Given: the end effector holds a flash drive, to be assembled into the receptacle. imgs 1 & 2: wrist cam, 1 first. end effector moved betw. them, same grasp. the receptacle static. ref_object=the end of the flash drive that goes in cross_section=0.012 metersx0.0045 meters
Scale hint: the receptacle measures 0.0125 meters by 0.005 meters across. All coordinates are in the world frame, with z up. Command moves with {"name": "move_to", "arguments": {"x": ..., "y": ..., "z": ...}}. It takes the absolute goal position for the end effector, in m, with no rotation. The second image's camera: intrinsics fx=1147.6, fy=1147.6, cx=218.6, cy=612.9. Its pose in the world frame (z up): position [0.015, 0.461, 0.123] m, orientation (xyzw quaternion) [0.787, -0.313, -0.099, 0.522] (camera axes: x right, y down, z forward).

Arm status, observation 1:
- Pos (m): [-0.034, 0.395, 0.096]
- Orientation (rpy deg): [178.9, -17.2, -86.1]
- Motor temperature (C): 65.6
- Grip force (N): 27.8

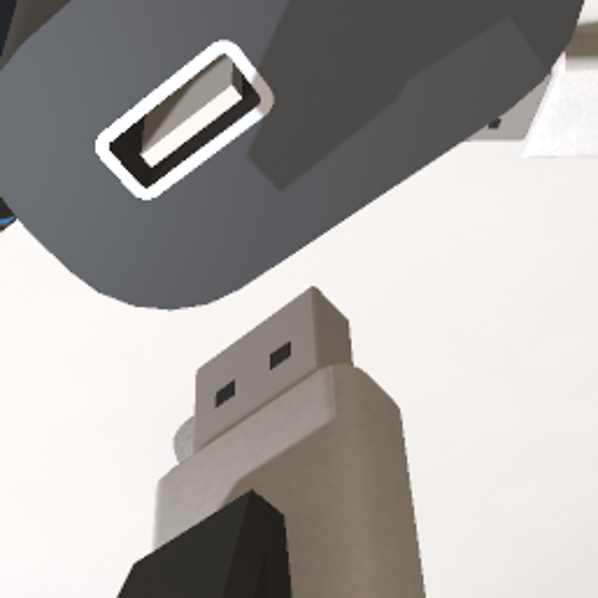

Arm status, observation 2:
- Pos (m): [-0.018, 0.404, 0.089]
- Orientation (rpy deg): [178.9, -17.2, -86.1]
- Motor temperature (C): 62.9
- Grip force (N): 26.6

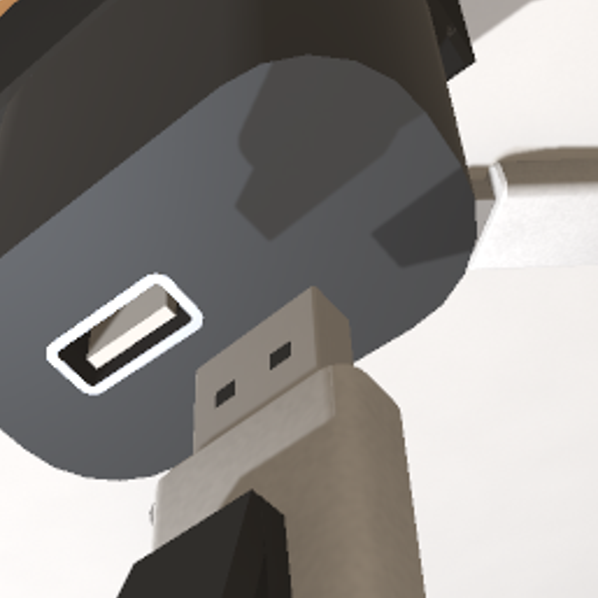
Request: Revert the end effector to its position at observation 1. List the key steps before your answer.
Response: Now at [-0.018, 0.404, 0.089]
Move by [-0.016, -0.009, 0.007]
x: -0.018 - 0.016 = -0.034
y: 0.404 - 0.009 = 0.395
z: 0.089 + 0.007 = 0.096
Answer: {"name": "move_to", "arguments": {"x": -0.034, "y": 0.395, "z": 0.096}}

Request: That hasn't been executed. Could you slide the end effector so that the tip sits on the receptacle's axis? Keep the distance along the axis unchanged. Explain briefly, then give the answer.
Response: Now at [-0.018, 0.404, 0.089]
Move by [-0.015, 0.001, 0.000]
x: -0.018 - 0.015 = -0.033
y: 0.404 + 0.001 = 0.405
z: 0.089 + 0.000 = 0.089
Answer: {"name": "move_to", "arguments": {"x": -0.033, "y": 0.405, "z": 0.089}}

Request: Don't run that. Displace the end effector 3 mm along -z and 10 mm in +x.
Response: {"name": "move_to", "arguments": {"x": -0.008, "y": 0.404, "z": 0.086}}

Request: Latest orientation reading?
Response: [178.9, -17.2, -86.1]
